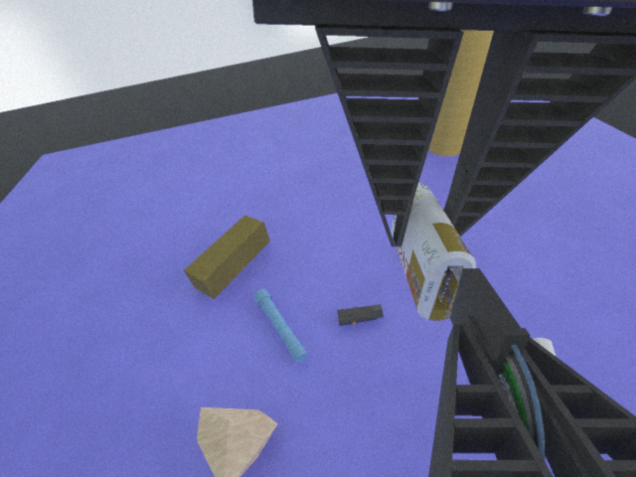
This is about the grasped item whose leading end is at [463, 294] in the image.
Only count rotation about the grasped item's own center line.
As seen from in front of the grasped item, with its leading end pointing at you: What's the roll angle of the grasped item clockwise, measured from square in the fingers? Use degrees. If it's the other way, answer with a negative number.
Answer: 3
